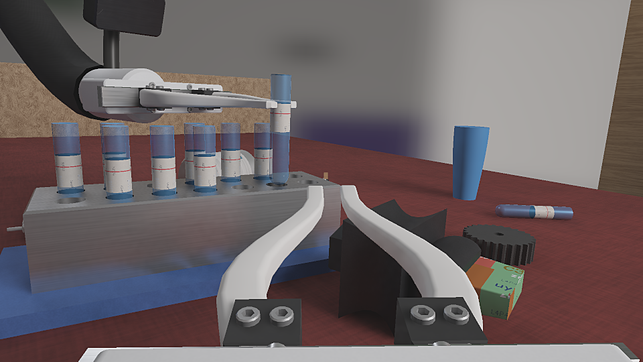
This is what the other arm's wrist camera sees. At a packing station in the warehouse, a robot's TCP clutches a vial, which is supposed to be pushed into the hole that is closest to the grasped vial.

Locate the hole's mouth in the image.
(276, 184)
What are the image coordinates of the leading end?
(278, 184)
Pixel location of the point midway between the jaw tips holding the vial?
(284, 105)
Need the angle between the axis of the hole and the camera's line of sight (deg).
78
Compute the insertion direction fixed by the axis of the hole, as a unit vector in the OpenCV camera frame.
[-0.03, 0.98, 0.20]
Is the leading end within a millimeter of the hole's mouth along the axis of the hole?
yes
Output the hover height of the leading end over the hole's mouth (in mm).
0.2
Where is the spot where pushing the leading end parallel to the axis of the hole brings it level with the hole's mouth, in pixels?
(278, 184)
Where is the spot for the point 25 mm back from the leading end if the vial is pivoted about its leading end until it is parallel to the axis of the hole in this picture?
(279, 147)
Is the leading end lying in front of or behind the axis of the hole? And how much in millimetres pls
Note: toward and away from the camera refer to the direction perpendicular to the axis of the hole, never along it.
Unclear from this view: somewhere between 5.0 mm in front and 9.0 mm behind. I'd look again from closer, or from another side.
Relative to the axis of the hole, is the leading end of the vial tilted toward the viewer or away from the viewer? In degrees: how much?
1° away
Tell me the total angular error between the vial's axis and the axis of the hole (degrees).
1
